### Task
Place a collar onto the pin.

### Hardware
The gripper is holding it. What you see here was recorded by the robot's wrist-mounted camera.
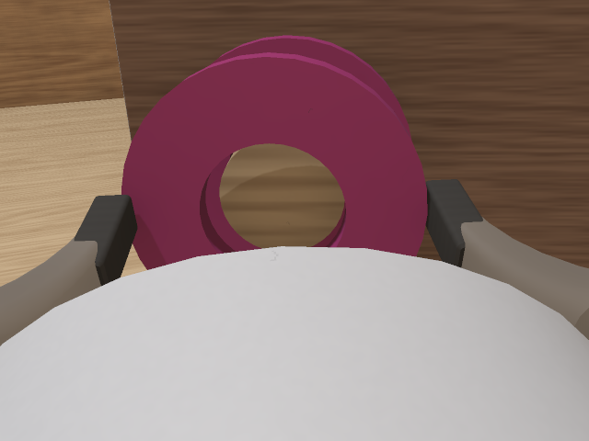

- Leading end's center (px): [275, 203]
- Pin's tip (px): [281, 197]
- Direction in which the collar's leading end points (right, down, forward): [0.06, -0.42, 0.90]
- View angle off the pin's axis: 23.1 degrees
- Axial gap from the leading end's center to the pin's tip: 3.2 mm
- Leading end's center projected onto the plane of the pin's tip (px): [276, 196]
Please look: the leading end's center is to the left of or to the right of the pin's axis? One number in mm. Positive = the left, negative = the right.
1.0
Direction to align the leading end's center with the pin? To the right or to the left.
Right
